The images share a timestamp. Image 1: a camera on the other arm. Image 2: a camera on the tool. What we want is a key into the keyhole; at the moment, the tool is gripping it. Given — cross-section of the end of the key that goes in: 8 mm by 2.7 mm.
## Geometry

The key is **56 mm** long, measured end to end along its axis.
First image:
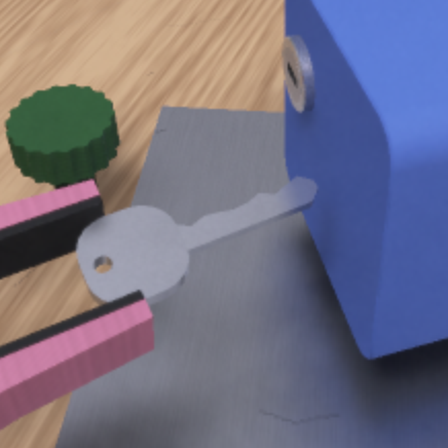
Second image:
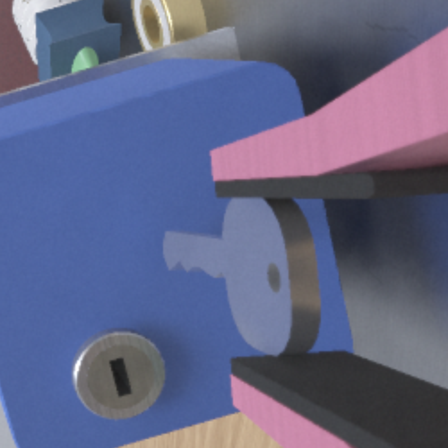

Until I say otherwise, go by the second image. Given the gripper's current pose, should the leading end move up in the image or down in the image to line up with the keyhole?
Down

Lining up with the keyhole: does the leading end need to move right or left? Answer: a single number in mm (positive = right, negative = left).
-8.4

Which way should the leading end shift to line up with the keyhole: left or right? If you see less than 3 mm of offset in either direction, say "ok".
Left

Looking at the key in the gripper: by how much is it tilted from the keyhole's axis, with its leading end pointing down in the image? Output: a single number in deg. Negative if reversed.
11.0

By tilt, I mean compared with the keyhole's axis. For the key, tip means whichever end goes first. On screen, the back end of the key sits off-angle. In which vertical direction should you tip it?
Down

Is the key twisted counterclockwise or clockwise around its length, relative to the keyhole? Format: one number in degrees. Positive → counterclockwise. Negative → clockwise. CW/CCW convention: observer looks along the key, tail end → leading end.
-12.3

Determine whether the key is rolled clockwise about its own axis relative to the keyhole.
Yes
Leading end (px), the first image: [314, 186]
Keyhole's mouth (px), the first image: [292, 74]
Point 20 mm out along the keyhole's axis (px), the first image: [212, 88]
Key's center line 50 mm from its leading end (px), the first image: [110, 265]
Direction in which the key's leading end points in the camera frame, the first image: [0.87, -0.29, 0.40]
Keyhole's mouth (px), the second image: [120, 377]
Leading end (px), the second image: [170, 250]
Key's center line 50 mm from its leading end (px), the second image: [282, 275]
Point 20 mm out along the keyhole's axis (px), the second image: [154, 423]
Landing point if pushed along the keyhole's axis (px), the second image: [167, 248]
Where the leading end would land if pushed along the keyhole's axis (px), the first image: [320, 185]

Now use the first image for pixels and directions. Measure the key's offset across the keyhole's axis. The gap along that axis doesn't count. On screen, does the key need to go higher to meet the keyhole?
Yes

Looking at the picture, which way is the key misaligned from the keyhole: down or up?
Down
